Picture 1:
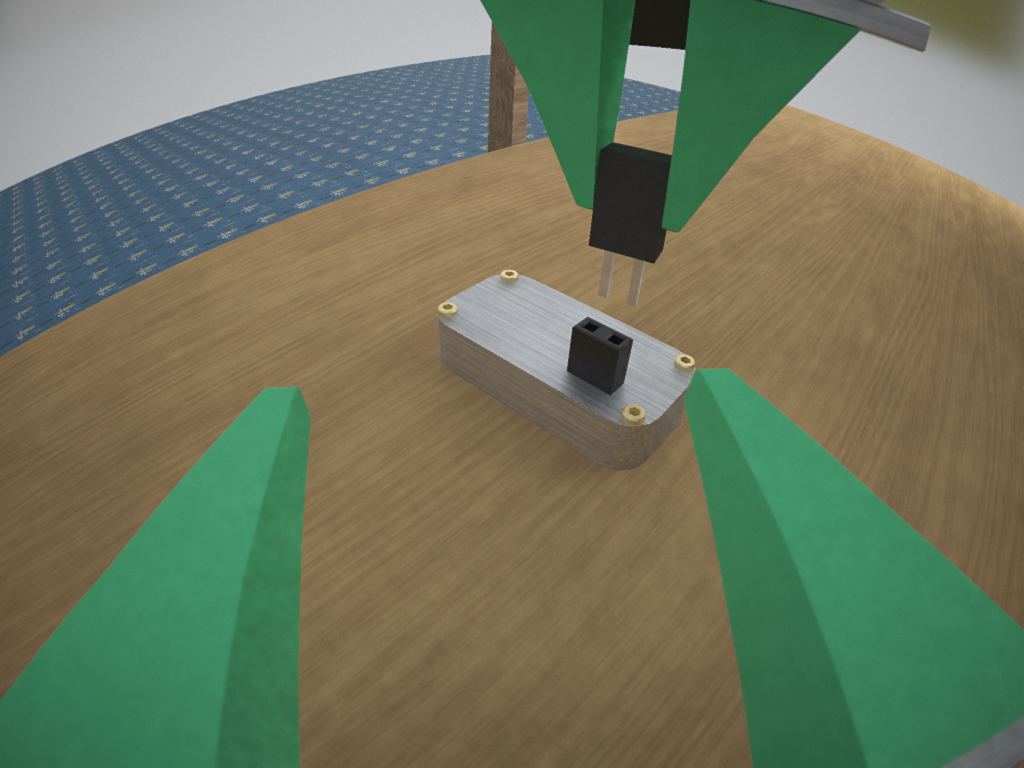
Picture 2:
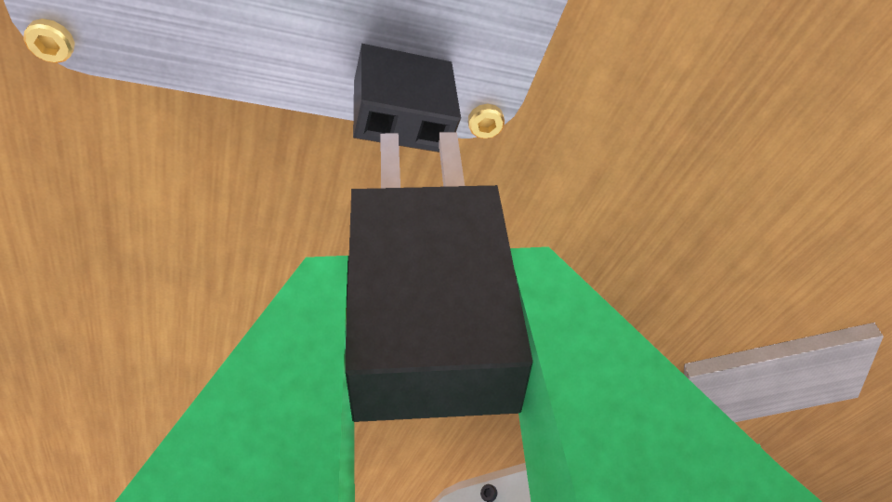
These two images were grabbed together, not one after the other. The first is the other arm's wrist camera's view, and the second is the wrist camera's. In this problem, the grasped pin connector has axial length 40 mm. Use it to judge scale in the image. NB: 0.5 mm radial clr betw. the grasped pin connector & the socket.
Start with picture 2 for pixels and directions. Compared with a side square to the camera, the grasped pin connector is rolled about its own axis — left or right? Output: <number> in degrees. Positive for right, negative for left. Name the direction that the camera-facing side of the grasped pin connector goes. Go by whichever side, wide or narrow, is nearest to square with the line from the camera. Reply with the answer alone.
4
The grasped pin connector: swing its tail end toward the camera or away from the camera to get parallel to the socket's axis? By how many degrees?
2° away
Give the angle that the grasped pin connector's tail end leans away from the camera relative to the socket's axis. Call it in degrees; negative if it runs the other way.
-2
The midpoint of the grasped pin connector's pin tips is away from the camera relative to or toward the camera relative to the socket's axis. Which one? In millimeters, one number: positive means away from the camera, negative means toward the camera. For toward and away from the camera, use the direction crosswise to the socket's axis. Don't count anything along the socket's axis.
-4.5
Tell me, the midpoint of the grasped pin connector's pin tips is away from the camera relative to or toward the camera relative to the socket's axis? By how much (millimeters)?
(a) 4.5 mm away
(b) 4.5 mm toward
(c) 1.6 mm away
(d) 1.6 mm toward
b
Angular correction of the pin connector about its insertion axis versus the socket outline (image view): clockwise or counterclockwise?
clockwise
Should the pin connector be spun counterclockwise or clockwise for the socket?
Clockwise
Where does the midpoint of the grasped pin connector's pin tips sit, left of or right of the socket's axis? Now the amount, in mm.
1.6 mm right
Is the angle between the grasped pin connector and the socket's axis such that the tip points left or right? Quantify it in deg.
0°
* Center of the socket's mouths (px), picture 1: (603, 332)
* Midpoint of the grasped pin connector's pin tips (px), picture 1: (617, 299)
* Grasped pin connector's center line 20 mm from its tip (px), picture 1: (629, 229)
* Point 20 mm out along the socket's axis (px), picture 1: (613, 266)
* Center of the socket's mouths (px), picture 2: (406, 129)
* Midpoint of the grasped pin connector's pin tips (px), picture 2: (418, 140)
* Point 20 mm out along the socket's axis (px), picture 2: (413, 224)
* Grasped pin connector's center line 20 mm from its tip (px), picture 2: (427, 244)
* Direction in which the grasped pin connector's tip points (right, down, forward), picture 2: [-0.08, -0.72, 0.69]
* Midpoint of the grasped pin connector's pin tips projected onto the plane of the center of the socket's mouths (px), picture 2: (415, 104)
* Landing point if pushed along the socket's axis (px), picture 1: (613, 325)
